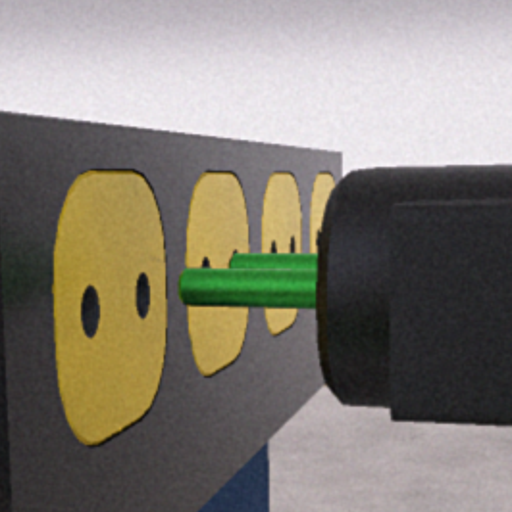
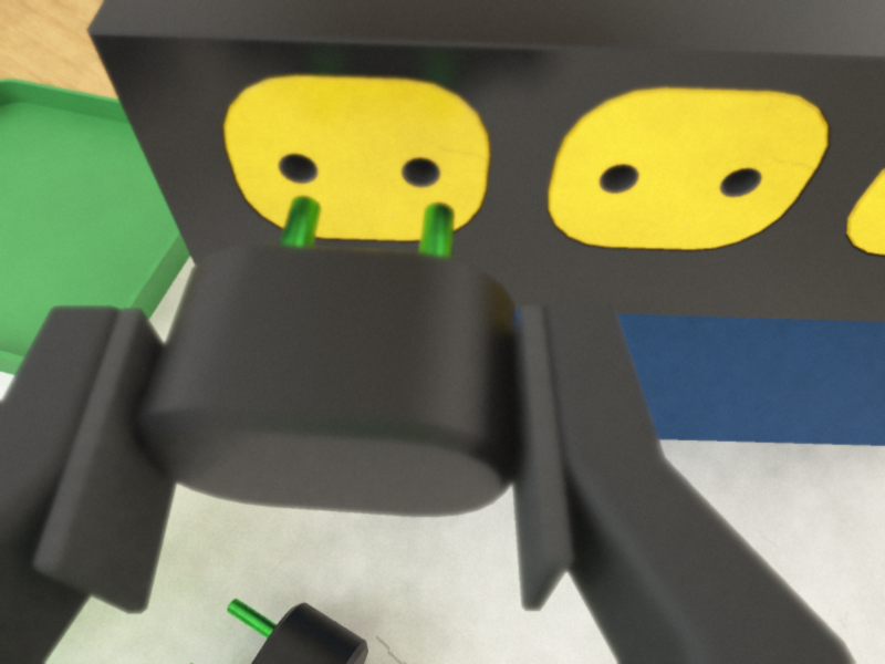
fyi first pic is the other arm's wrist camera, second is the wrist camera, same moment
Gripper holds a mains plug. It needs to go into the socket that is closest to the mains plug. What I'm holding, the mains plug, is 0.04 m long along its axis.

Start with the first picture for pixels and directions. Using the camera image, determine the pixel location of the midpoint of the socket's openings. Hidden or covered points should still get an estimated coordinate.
(118, 303)

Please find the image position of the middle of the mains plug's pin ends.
(208, 277)

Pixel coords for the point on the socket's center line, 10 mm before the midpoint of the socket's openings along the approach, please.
(197, 303)

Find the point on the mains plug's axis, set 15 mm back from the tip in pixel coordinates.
(331, 279)

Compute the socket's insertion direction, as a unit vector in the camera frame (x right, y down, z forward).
[-0.95, -0.02, 0.32]

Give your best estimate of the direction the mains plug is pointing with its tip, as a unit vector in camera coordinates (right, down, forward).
[-0.93, -0.04, 0.36]

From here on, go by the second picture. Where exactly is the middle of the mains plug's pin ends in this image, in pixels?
(372, 207)

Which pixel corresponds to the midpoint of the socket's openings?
(359, 170)

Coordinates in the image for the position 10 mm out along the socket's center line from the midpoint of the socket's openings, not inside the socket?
(353, 217)

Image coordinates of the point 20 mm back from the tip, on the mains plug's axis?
(352, 323)

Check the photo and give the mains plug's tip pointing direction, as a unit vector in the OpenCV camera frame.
[0.07, -0.84, 0.54]

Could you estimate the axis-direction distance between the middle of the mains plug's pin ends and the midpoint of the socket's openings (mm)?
10.6

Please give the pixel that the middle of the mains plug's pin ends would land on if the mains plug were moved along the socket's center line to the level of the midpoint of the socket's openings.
(378, 157)

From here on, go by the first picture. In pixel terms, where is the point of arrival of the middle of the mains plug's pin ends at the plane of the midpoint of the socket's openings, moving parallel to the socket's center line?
(125, 278)

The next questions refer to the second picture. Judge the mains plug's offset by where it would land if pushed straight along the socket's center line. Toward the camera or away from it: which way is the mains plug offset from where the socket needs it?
Toward

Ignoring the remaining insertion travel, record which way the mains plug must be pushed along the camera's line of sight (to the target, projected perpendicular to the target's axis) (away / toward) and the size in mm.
Away, 3.3 mm

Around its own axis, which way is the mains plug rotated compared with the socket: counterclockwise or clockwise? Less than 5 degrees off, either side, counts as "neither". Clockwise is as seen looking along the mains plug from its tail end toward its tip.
neither

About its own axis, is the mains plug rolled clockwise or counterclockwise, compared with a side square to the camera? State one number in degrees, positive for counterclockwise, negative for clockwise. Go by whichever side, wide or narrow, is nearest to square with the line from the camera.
+12

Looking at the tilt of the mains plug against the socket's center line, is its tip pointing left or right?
right

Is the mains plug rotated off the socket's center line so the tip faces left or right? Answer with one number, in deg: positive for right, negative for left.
+3
